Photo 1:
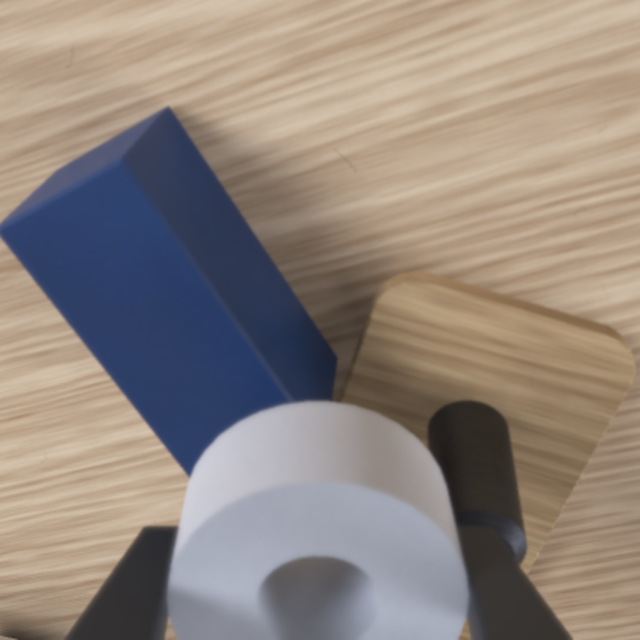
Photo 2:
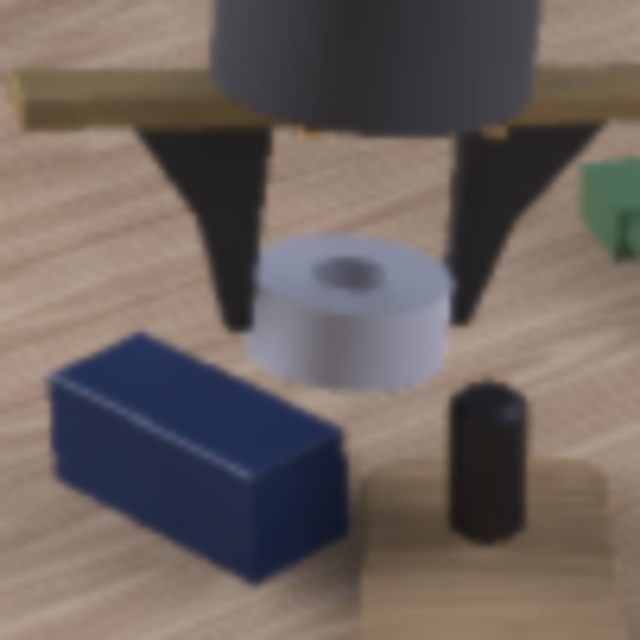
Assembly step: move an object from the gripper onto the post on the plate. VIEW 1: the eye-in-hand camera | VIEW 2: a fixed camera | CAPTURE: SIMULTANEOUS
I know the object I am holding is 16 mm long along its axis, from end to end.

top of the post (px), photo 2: [488, 395]
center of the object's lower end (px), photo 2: [344, 351]
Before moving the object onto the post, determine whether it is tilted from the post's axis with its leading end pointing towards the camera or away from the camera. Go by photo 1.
away
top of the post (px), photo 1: [478, 556]
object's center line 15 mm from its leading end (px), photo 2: [351, 278]
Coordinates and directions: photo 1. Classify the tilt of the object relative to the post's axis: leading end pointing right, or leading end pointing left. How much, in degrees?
left, 7°
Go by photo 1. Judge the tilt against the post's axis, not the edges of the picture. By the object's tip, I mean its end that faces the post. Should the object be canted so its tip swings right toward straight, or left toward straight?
Right
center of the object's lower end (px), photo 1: [316, 511]
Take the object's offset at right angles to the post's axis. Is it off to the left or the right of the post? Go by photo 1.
left
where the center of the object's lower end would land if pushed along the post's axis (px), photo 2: [344, 380]
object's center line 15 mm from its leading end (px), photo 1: [317, 597]
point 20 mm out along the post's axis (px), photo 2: [488, 302]
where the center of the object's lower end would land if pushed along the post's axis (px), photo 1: [321, 478]
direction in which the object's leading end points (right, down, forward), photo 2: [-0.09, 0.91, 0.41]
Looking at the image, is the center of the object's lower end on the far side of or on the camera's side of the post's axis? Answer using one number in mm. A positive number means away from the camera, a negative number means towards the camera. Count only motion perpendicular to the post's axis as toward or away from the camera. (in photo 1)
-14
